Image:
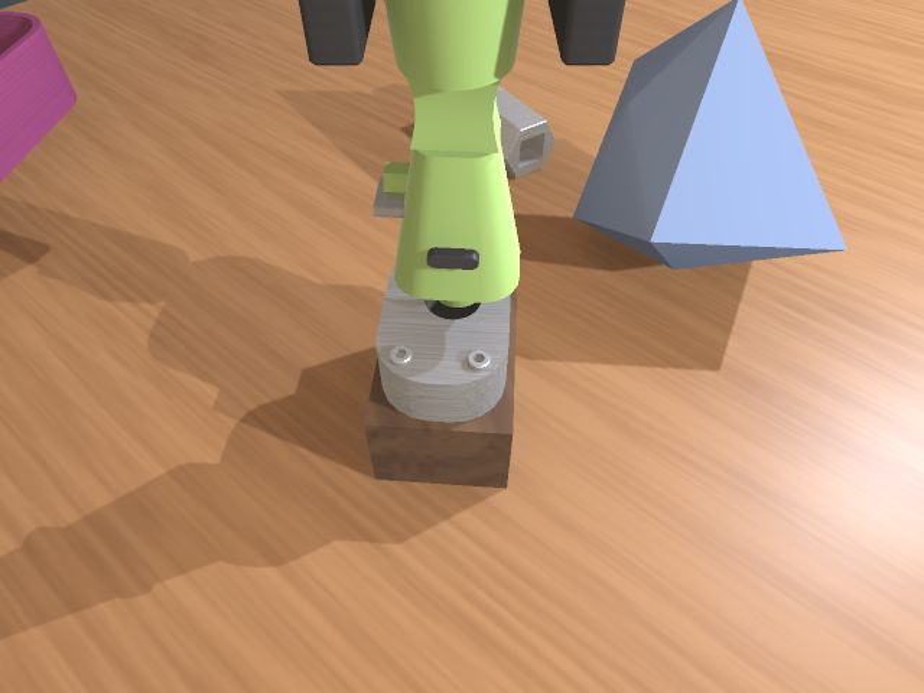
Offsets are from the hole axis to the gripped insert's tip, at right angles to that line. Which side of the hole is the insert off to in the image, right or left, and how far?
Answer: Right, 1.0 mm

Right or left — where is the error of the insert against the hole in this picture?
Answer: Right

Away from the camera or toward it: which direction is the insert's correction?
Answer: Away from the camera.

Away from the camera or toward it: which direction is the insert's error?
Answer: Toward the camera.

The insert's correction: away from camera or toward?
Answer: Away from the camera.

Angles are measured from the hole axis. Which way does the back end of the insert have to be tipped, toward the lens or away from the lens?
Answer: Away from the lens

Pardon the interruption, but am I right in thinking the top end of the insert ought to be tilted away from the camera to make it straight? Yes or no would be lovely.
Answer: Yes
